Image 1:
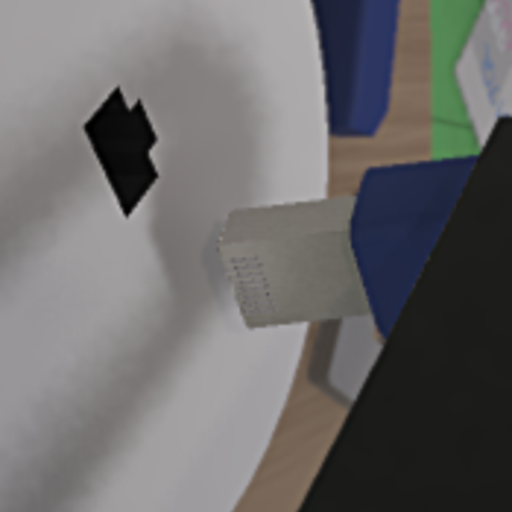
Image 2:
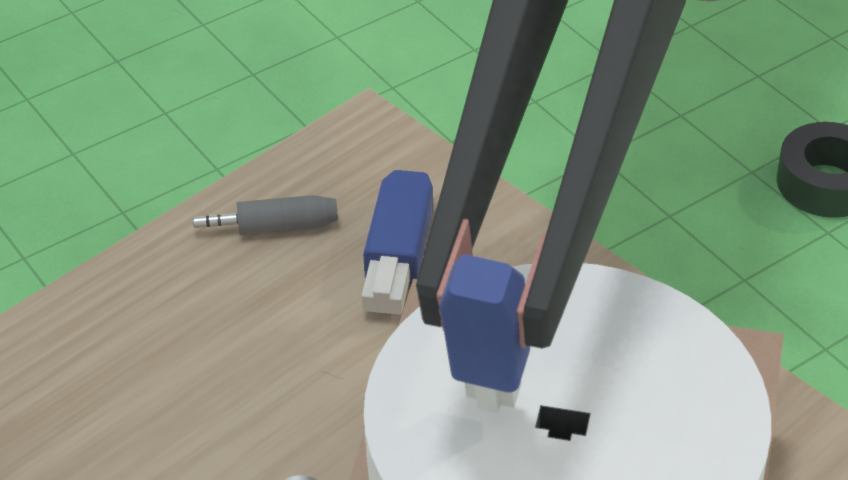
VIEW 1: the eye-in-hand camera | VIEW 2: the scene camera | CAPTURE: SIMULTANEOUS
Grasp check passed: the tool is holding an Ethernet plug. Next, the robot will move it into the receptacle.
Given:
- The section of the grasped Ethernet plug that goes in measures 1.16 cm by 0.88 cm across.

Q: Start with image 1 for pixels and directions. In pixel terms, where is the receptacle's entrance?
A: [122, 152]
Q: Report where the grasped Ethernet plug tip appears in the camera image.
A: [237, 270]
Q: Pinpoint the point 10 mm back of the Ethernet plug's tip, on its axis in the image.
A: [327, 259]
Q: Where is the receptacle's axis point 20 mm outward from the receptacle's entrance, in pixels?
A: [298, 158]
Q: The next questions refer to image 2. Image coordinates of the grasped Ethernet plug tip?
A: [494, 390]
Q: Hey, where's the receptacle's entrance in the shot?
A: [562, 420]
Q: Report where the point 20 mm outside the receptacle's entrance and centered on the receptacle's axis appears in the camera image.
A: [565, 364]
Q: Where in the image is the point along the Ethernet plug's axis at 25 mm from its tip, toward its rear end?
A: [488, 341]
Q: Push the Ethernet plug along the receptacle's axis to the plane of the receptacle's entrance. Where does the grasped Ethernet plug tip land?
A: [494, 410]
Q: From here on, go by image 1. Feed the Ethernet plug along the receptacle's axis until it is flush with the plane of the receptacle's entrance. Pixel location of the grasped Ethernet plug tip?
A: [177, 267]
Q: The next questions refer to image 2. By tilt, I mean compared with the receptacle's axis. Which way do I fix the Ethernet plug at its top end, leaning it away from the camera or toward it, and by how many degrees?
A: Away from the camera, 14.5°
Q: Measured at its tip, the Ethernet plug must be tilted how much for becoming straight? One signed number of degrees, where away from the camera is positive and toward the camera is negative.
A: -14.5°
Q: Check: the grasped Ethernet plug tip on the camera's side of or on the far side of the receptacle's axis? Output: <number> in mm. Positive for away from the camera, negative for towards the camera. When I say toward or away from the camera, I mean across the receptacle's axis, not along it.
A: +2.3
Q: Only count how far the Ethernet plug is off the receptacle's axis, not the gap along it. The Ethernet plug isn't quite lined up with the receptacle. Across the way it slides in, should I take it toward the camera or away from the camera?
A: toward
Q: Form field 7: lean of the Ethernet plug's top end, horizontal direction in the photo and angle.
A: Left, 2.9°
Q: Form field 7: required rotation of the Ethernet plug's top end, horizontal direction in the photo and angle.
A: Right, 2.9°
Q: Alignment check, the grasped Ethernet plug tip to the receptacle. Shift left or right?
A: Right
